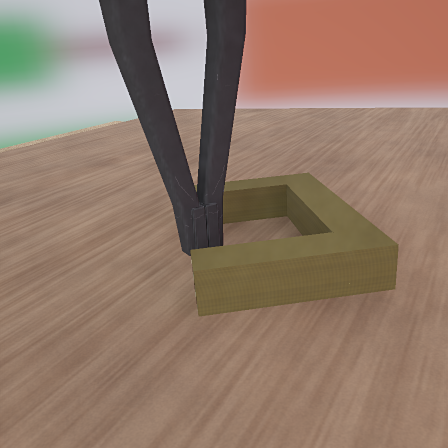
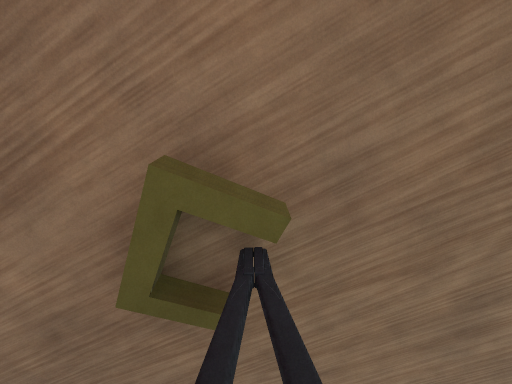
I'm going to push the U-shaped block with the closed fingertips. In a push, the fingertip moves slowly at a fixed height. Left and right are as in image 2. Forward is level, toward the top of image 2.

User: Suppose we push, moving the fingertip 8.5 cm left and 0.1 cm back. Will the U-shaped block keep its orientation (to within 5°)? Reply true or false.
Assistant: true
